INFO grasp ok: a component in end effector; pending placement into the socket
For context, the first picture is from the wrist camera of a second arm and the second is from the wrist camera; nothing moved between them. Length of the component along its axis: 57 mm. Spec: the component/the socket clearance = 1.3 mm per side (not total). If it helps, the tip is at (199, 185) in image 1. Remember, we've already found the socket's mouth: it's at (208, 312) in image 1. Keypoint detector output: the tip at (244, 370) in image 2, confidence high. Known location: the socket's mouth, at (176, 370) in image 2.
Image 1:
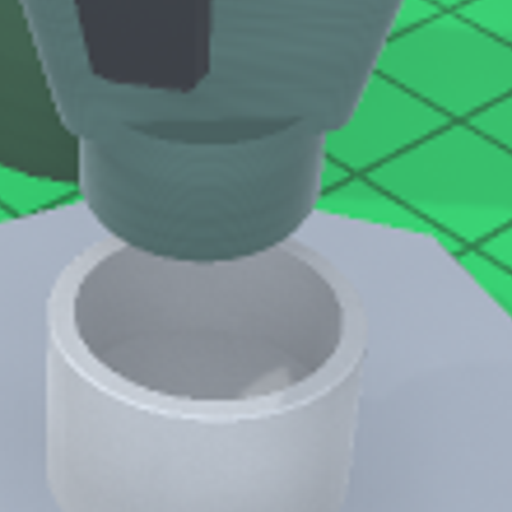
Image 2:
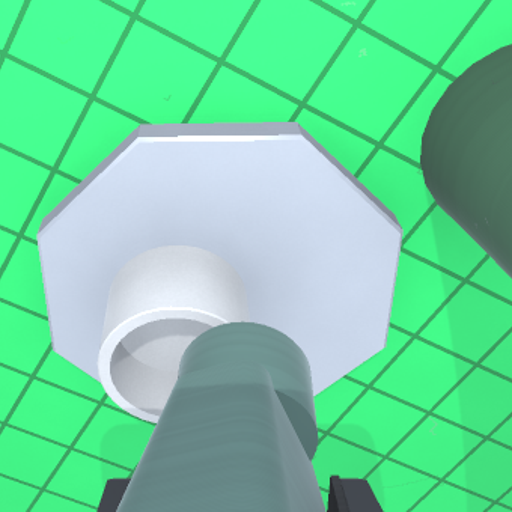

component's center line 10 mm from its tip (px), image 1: (202, 123)
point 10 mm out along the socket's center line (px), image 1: (213, 248)
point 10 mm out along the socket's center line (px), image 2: (175, 402)
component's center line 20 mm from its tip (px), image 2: (244, 441)
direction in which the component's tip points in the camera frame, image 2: [0.09, -0.43, 0.90]
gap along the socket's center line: 6.6 mm
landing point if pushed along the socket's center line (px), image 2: (242, 349)
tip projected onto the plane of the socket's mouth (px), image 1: (196, 227)
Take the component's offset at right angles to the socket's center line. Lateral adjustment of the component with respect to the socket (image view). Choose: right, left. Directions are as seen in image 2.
Left
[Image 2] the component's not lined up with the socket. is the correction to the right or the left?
to the left
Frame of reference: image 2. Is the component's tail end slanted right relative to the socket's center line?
no
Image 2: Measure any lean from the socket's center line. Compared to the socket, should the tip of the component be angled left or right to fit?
Left.
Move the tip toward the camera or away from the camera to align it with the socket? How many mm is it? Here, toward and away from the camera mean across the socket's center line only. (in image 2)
6.1 mm away
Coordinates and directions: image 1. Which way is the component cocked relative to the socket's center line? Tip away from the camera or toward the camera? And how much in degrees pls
4 degrees away
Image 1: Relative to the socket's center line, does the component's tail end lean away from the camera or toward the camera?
toward
